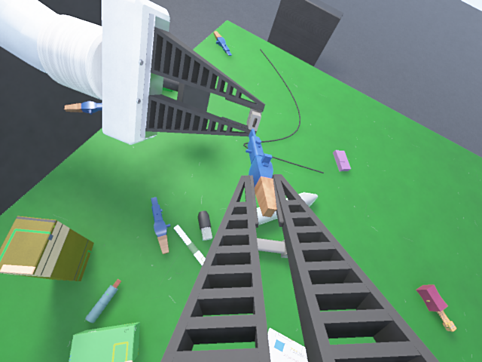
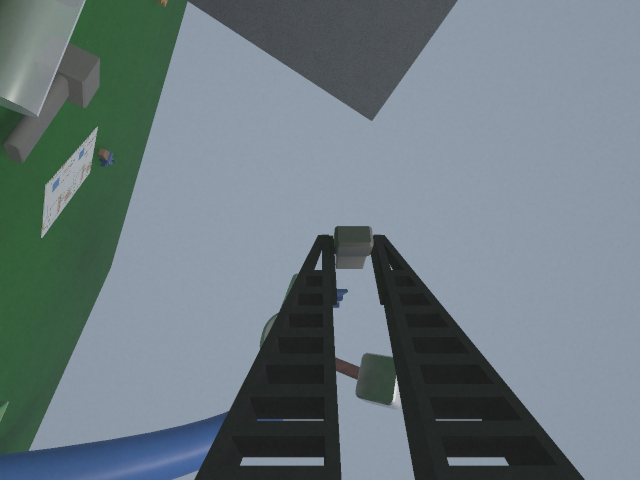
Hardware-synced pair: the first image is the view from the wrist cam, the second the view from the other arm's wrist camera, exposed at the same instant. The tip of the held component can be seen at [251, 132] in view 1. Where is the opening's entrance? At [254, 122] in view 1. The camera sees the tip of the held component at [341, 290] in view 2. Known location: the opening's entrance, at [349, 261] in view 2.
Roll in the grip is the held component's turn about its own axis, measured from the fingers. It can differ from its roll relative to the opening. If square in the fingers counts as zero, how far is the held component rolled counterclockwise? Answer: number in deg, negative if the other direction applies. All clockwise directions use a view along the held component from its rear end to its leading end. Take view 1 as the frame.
-20
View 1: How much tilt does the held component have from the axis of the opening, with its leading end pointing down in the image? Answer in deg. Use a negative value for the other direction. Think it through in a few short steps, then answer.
Leading end at [251, 132]
50 mm back along its center line: [261, 178]
If it were straight, that would be at [253, 157]
The difference has a component of 22.9 px down in the image
At about 1.56 px/mm, that's 22.9 / 1.56 = 14.7 mm
Its rear end leans asin(14.7 / 50) = 17° that way, so its leading end points up in the image
Final answer: -17
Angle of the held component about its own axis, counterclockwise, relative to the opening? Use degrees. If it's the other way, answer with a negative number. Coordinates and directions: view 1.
-3
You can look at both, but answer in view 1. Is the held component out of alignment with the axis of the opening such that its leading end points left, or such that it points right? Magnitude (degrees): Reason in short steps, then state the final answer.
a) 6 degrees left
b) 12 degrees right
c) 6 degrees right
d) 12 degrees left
Leading end at [251, 132]
50 mm back along its center line: [261, 178]
If it were straight, that would be at [253, 157]
The difference has a component of 9.0 px right
At about 1.71 px/mm, that's 9.0 / 1.71 = 5.3 mm
Its rear end leans asin(5.3 / 50) = 6° that way, so its leading end points left
Final answer: a
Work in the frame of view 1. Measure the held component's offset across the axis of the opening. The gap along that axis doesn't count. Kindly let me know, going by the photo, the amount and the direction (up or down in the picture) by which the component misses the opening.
Down, 0.9 mm
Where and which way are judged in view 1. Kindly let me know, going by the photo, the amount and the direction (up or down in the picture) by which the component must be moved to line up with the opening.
Up, 0.9 mm
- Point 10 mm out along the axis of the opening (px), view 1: [255, 125]
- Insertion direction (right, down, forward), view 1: [0.02, -0.47, 0.88]
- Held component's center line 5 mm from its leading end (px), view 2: [339, 292]
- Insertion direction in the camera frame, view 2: [0.00, -0.54, -0.84]
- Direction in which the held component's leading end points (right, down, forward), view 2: [0.25, -0.36, -0.90]
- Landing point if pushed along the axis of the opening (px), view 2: [345, 268]
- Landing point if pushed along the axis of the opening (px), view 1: [250, 123]
